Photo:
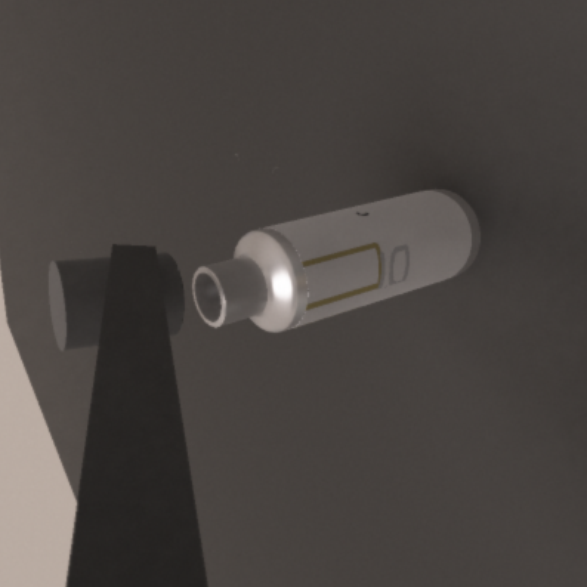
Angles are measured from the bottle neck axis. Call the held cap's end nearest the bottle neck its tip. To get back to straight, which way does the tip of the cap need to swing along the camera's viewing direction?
Away from the camera
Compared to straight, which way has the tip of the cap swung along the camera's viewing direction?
Toward the camera
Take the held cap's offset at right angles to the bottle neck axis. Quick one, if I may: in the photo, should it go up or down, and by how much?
Down, 4 mm
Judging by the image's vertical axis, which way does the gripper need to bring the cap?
Down
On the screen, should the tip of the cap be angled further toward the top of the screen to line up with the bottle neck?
Yes
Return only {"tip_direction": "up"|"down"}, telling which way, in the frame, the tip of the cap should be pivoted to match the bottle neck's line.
{"tip_direction": "up"}
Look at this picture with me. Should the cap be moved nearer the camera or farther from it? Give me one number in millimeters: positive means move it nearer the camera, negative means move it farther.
+1 mm
